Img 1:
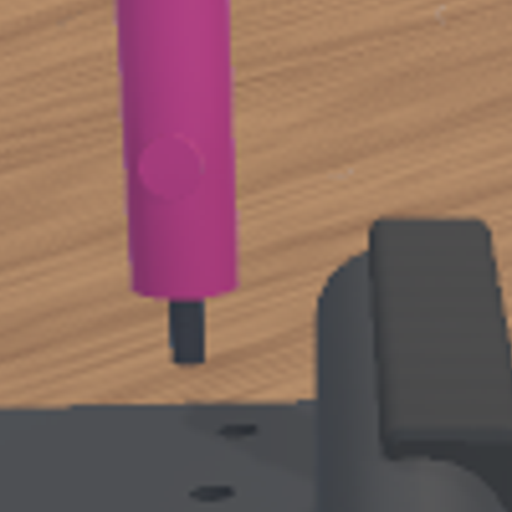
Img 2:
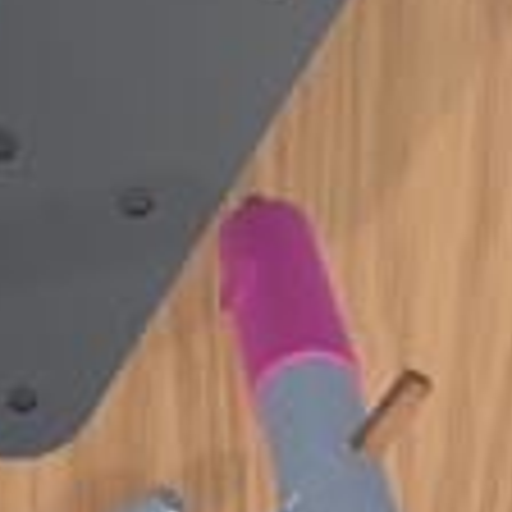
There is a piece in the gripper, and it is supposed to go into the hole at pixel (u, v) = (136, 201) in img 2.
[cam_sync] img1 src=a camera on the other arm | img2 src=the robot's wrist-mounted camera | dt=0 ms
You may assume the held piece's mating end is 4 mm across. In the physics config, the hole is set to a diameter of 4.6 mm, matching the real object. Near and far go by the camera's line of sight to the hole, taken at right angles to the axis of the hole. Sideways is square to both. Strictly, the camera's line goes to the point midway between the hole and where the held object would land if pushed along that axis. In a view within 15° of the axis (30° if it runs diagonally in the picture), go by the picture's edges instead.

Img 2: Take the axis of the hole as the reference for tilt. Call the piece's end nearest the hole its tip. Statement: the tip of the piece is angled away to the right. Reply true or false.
true
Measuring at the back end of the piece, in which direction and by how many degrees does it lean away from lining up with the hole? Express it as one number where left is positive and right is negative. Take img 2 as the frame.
+2.1°
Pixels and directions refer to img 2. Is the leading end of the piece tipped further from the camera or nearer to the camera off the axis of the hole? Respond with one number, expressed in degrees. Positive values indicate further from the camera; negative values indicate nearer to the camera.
-0.4
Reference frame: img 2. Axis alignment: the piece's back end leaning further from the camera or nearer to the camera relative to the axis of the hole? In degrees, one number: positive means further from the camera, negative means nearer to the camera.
+0.4
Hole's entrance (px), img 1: (238, 430)
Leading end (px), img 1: (188, 360)
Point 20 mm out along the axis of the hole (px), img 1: (226, 248)
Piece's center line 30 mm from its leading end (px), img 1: (176, 96)
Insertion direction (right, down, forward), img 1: [0.05, 0.95, 0.32]
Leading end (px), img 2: (255, 208)
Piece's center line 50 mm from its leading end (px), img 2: (318, 437)
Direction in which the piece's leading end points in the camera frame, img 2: [0.03, -0.62, 0.79]
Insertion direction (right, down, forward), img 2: [0.00, -0.60, 0.80]
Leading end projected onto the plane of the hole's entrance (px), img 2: (249, 193)
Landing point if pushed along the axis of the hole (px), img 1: (191, 396)
